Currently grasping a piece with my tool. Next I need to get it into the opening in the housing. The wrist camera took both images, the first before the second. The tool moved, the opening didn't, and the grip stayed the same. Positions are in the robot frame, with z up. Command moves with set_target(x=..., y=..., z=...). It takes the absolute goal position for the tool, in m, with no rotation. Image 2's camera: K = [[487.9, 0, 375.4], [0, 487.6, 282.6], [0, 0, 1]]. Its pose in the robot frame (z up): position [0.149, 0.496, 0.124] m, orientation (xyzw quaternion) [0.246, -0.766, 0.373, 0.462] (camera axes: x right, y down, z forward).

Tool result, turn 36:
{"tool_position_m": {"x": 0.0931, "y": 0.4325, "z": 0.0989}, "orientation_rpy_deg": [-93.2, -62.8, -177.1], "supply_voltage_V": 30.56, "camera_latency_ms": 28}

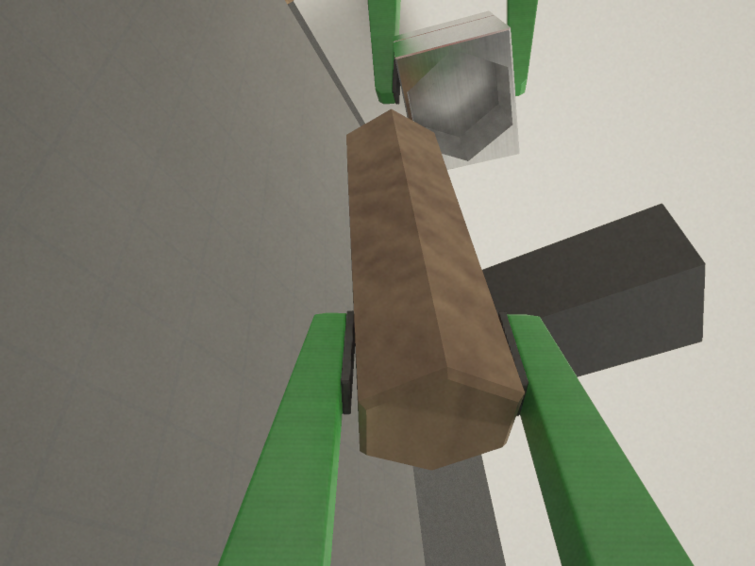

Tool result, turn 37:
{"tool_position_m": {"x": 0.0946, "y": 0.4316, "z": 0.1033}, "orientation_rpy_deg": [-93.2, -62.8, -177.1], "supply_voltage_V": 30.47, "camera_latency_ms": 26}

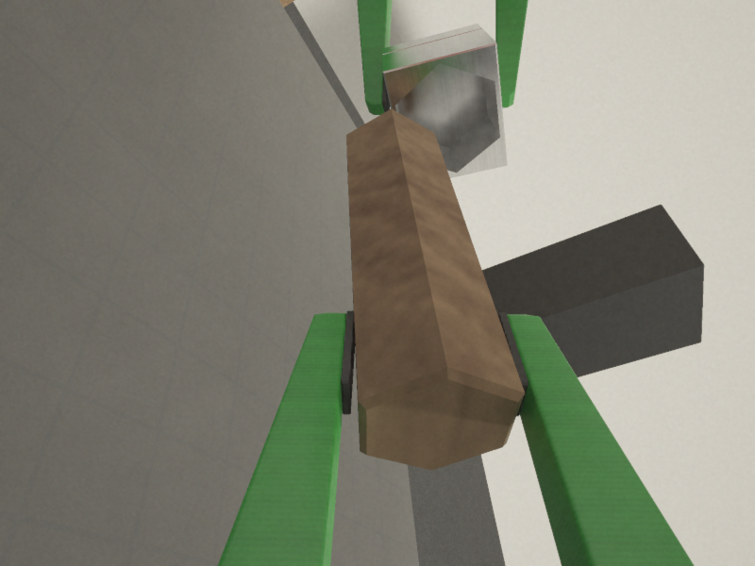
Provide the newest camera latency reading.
26 ms
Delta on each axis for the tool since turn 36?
{"x": 0.0015, "y": -0.0009, "z": 0.0044}
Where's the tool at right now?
{"x": 0.0946, "y": 0.4316, "z": 0.1033}
